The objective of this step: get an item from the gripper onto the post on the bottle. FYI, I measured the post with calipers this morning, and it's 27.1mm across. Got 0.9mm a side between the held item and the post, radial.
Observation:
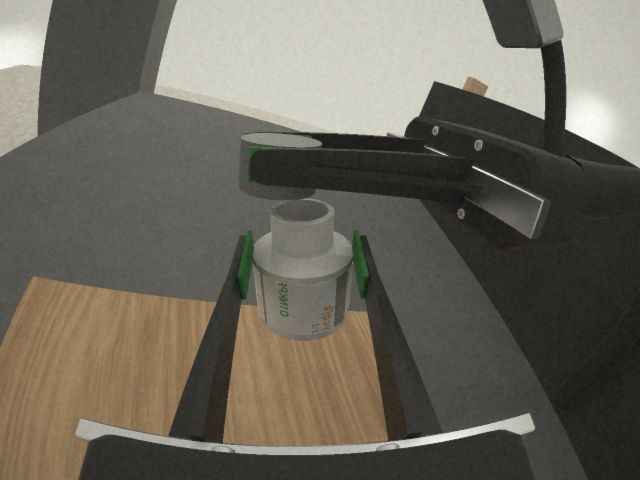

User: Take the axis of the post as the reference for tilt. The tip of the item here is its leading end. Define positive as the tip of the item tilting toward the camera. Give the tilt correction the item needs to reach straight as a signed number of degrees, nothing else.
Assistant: -2

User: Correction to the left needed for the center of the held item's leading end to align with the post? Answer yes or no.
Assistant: no

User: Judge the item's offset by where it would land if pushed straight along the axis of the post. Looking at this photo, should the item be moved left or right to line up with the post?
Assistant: It should be moved right.

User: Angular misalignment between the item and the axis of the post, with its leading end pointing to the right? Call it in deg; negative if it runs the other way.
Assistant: -6

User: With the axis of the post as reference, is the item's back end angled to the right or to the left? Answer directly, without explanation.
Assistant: right

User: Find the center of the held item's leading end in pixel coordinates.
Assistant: [277, 187]

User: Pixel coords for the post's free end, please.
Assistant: [302, 209]

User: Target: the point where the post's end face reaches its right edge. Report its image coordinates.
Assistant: [332, 208]

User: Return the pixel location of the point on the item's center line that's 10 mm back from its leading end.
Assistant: [279, 163]

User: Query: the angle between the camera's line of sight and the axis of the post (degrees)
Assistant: 66

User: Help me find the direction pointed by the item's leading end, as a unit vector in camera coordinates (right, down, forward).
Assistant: [-0.12, 0.90, 0.43]

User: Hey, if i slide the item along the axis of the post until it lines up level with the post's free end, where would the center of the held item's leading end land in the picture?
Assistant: [278, 210]
